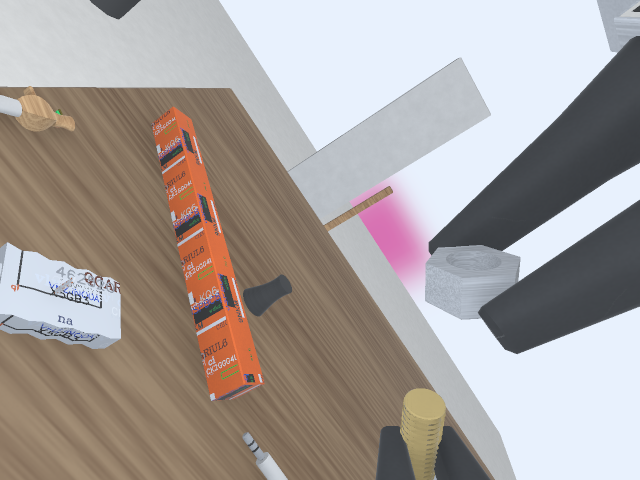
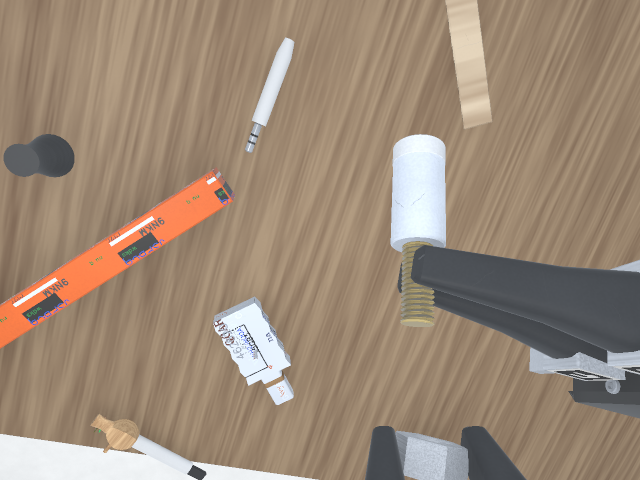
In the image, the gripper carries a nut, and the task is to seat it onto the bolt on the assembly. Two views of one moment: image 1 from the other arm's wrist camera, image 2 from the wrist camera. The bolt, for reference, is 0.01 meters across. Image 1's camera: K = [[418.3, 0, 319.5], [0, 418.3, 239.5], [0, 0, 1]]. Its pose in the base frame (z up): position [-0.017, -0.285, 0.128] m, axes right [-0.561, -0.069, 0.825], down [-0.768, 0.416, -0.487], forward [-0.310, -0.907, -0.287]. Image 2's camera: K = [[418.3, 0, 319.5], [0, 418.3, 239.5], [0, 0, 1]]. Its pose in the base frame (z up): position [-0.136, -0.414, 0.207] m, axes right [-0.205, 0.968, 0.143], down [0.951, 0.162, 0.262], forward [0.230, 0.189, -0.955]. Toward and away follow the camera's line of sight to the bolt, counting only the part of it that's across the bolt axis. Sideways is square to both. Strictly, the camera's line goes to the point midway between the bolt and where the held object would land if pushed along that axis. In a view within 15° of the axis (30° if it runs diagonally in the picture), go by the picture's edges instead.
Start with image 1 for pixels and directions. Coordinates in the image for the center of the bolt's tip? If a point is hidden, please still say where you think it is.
(424, 402)
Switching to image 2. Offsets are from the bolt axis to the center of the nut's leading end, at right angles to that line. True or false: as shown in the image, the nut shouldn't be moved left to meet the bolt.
False
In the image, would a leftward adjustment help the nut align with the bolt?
Yes
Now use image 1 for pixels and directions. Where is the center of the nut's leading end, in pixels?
(470, 299)
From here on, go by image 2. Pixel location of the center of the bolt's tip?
(417, 324)
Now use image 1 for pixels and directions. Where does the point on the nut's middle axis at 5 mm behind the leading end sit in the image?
(472, 276)
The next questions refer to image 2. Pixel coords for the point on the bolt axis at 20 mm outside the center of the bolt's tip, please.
(416, 397)
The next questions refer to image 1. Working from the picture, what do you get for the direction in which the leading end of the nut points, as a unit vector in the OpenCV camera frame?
[0.06, 0.95, 0.32]
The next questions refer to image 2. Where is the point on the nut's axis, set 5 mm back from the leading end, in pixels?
(429, 461)
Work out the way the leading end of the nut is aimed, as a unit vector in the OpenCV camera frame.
[0.20, -0.93, 0.30]
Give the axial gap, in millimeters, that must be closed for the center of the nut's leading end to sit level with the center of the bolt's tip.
29.7 mm
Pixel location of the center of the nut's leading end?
(431, 439)
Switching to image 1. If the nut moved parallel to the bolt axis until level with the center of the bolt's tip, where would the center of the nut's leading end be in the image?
(451, 408)
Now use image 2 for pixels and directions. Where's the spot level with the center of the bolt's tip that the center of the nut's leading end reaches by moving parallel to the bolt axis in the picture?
(431, 322)
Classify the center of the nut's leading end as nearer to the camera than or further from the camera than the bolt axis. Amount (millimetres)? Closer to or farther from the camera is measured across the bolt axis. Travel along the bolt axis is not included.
Nearer, 4.6 mm
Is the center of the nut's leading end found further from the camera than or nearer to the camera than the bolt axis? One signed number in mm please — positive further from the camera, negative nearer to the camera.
-4.6
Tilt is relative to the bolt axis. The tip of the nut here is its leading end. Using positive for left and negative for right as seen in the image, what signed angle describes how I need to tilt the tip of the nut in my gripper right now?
7°
